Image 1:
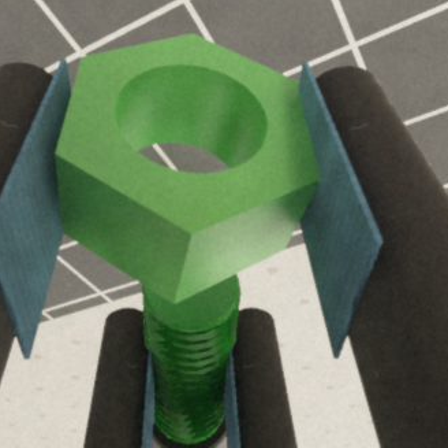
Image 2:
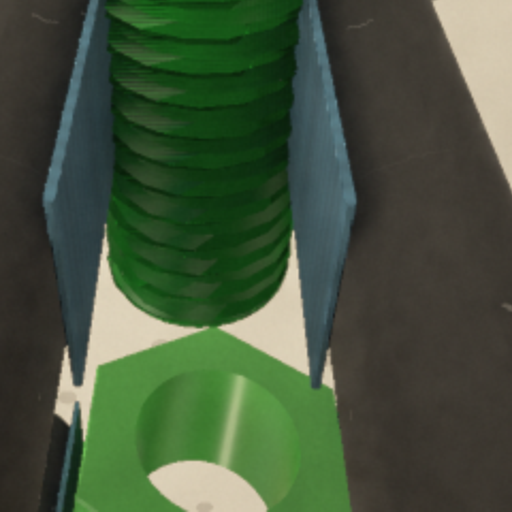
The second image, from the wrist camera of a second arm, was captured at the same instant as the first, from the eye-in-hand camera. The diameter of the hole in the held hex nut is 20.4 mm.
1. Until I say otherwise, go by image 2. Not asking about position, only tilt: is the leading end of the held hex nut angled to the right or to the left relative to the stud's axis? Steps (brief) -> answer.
Leading end at [218, 437]
10 mm back along its center line: [206, 494]
If it were straight, that would be at [216, 483]
The difference has a component of 9.4 px to the left
At about 7.81 px/mm, that's 9.4 / 7.81 = 1.2 mm
Its rear end leans asin(1.2 / 10) = 7° that way, so its leading end points to the right
=> right
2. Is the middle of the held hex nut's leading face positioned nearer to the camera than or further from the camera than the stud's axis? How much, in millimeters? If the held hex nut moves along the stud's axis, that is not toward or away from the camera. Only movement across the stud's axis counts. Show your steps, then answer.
Image 2: leading end at [218, 437], stud at [199, 254]
Image 1: leading end at [177, 190], stud at [191, 283]
Let g be the gap along the axis, d the offset away from image 2's camera, and s the offset to the right in image 2
s ≈ 2.7 mm
In image 2 it looks 21.1 mm out along the axis: 0.68 g - 0.74 d + 0.02 s = 21.1
In image 1 it looks 13.7 mm out along the axis: 0.58 g + 0.81 d - 0.04 s = 13.7
Solving: g = 27.8 mm, d = -2.9 mm
=> nearer, 2.9 mm
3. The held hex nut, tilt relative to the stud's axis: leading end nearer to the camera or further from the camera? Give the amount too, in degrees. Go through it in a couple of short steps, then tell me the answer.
Leading end at [218, 437]
10 mm back along its center line: [206, 494]
If it were straight, that would be at [216, 483]
The difference has a component of 12.7 px nearer to the camera
At about 8.23 px/mm, that's 12.7 / 8.23 = 1.5 mm
Its rear end leans asin(1.5 / 10) = 9° that way, so its leading end points further from the camera
=> further, 9°
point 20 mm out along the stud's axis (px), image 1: [193, 211]
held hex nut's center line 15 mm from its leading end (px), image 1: [190, 123]
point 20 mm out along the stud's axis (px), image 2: [197, 373]
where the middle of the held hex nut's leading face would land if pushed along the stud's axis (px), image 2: [224, 277]
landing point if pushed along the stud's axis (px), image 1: [177, 296]
